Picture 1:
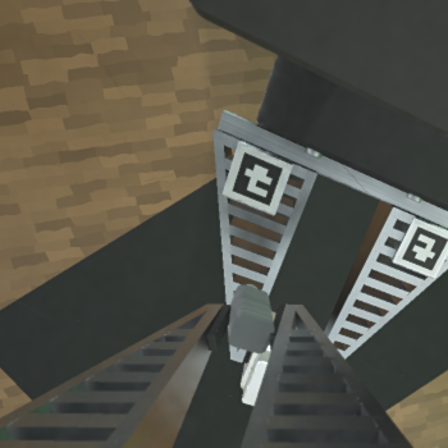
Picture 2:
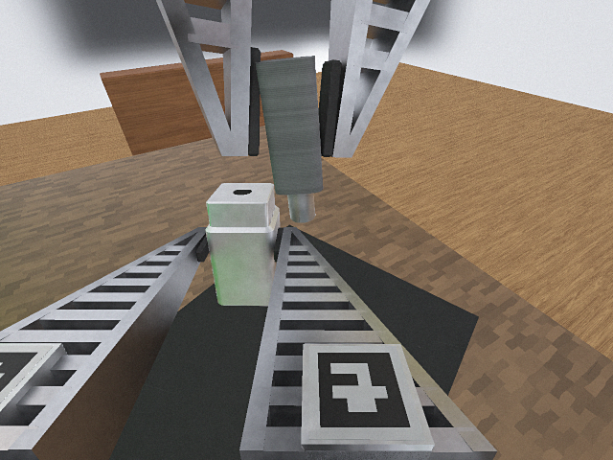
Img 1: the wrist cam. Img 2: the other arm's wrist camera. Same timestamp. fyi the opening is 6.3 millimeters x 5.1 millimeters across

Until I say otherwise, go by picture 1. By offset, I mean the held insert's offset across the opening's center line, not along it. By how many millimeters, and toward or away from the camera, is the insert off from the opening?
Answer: 40 mm toward the camera.
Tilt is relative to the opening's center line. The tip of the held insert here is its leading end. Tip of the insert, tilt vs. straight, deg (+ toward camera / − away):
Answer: -4.0°
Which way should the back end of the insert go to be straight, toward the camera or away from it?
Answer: Away from the camera, by 4.0°.
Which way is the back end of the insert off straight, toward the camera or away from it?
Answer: Toward the camera, by 4.0°.
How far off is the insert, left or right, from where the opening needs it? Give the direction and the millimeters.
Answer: 12 mm left
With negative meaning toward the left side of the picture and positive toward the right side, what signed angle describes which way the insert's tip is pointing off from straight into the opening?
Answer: -5.8°
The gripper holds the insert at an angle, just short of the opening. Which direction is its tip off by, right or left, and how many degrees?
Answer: Left, 5.8 degrees
